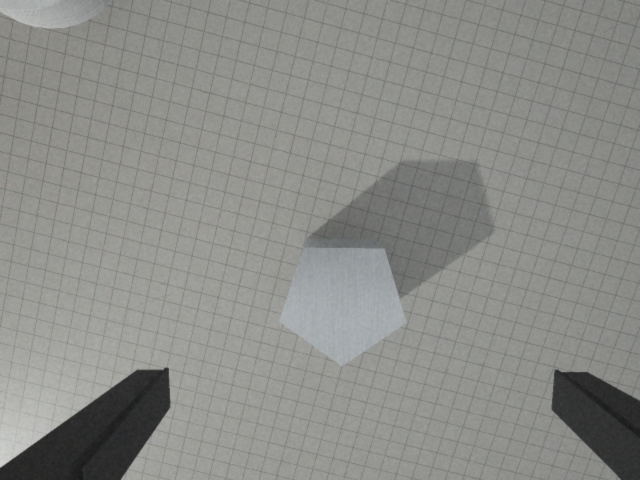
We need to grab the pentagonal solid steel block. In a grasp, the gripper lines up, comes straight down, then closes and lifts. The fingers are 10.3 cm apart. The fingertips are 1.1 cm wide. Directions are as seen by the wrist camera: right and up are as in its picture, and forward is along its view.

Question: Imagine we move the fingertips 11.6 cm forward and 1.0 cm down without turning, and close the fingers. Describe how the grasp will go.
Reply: It slips out as the fingers close.

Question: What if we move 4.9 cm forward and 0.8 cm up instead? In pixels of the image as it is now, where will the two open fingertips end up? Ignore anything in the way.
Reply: [214, 321] and [482, 322]

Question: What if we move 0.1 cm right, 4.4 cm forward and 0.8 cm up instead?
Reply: [214, 325] and [491, 327]

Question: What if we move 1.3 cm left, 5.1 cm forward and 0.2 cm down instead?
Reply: [183, 346] and [447, 348]

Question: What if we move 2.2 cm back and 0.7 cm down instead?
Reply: [133, 455] and [608, 458]

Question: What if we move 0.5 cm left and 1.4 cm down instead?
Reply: [150, 437] and [532, 440]
